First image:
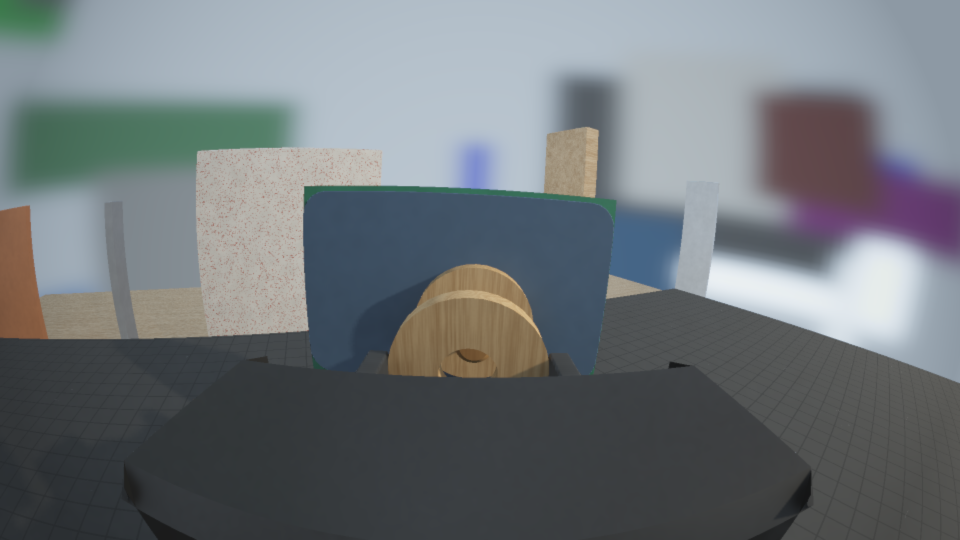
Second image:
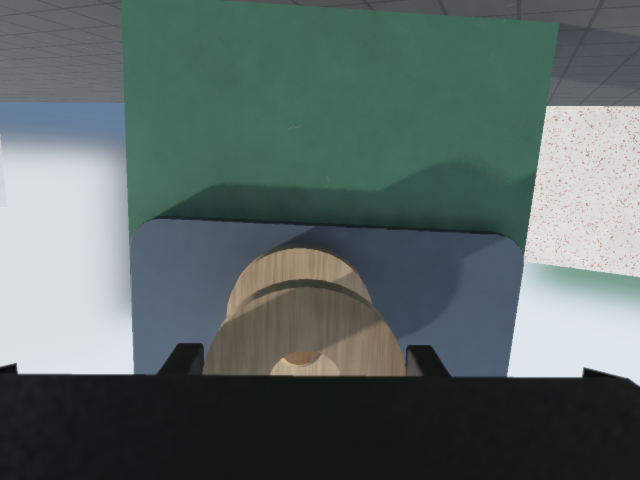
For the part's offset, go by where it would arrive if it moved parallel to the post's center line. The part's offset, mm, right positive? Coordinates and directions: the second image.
2 mm
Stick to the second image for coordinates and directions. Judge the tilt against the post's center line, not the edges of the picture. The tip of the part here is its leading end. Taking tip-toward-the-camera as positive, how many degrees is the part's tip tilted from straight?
-2 degrees
